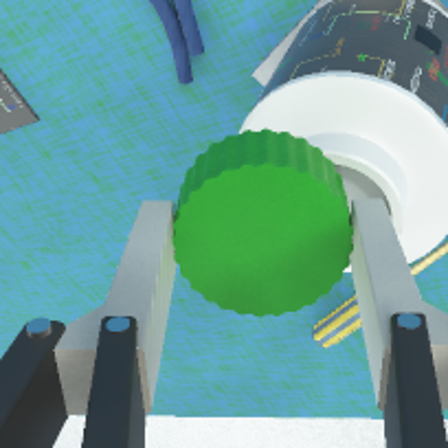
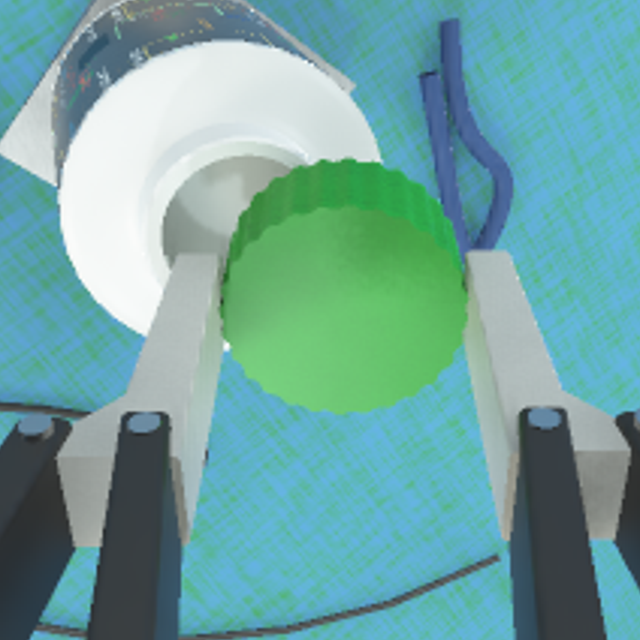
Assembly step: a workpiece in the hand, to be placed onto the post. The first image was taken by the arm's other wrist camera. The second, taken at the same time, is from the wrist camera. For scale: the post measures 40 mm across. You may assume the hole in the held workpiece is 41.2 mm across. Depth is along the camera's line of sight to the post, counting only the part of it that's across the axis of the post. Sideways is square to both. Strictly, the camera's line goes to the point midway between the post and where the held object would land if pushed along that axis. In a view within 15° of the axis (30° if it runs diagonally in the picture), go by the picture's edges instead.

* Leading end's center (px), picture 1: (262, 205)
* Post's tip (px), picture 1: (333, 212)
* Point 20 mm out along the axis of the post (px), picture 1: (319, 256)
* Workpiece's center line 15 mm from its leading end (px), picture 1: (263, 234)
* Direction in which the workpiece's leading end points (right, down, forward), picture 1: [-0.02, -0.52, 0.86]
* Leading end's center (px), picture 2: (343, 262)
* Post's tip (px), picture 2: (243, 233)
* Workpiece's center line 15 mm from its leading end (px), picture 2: (344, 302)
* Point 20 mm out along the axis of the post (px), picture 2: (263, 272)
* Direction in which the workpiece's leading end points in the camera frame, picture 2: [-0.02, -0.52, 0.86]
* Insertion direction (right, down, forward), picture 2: [-0.29, -0.41, 0.86]
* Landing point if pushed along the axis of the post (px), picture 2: (332, 246)
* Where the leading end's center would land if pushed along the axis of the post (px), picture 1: (271, 188)

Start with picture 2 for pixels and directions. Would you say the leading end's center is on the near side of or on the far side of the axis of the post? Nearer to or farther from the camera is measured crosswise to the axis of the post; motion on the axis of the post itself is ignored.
Far side

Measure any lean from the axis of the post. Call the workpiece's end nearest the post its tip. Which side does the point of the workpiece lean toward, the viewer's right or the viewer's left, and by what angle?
The viewer's right, 17°

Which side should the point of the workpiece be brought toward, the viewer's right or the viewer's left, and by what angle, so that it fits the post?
The viewer's left, 17°

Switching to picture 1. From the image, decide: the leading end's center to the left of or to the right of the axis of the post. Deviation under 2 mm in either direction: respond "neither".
Left

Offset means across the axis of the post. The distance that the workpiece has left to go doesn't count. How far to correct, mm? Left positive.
-19.2 mm

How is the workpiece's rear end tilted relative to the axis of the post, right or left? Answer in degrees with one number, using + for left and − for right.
-13

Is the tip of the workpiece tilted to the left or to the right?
The tip is tilted to the left.
